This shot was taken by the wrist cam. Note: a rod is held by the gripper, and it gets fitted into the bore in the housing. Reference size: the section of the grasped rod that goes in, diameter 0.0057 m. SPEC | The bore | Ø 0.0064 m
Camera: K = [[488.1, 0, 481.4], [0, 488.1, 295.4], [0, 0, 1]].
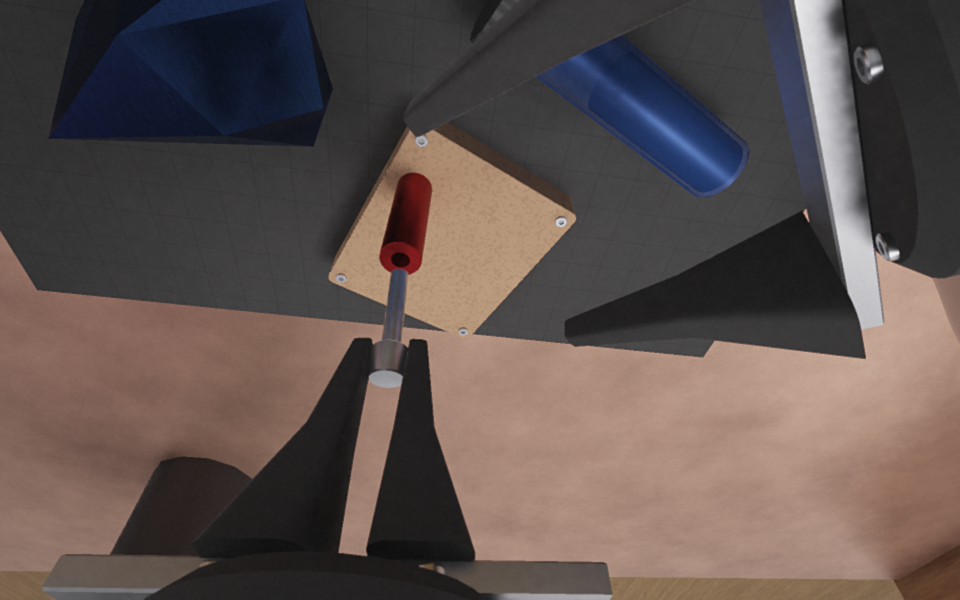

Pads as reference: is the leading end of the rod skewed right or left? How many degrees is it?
1 deg left
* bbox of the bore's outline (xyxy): [390, 252, 410, 267]
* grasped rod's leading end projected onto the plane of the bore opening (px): (402, 260)
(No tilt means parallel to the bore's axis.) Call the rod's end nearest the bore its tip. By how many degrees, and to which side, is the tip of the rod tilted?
3° to the left
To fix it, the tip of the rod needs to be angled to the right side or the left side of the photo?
It needs to be angled to the right side.
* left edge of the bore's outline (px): (390, 258)
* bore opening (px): (400, 260)
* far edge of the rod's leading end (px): (398, 279)
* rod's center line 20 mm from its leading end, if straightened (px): (391, 317)
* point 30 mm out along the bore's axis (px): (387, 324)
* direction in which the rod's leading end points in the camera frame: [-0.01, -0.79, 0.62]
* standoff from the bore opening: 7.2 mm
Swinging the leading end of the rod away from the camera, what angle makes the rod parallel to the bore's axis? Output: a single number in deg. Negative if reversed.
9
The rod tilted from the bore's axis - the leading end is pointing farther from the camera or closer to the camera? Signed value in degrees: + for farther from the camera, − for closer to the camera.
-9
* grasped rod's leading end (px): (399, 273)
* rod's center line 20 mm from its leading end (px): (393, 325)
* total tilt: 10 deg
